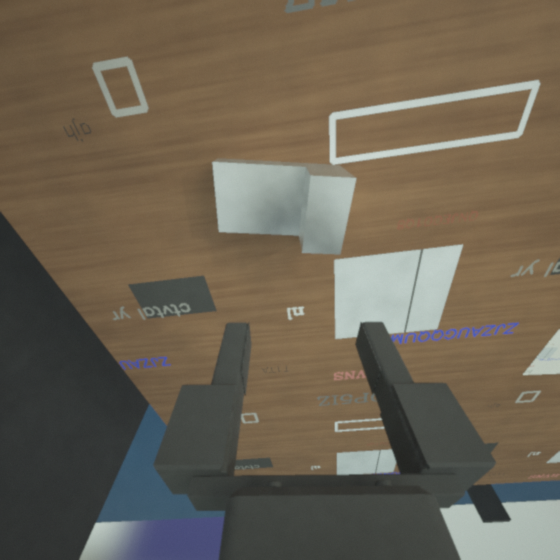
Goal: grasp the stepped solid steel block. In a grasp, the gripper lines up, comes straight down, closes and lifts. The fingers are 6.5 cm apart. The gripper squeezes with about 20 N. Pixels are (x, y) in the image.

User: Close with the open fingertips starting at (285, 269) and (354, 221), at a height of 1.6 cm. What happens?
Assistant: It slips out as the fingers close.
